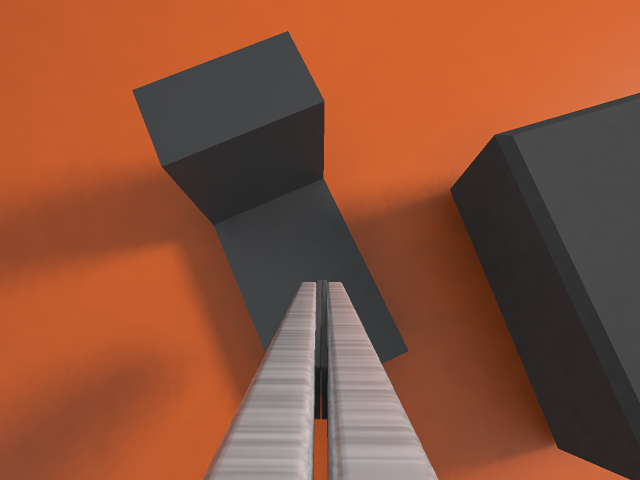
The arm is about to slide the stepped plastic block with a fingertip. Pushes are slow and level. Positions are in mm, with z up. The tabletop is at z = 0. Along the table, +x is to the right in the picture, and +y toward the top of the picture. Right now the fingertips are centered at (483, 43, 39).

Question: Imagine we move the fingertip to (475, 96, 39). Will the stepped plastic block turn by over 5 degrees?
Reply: Yes.
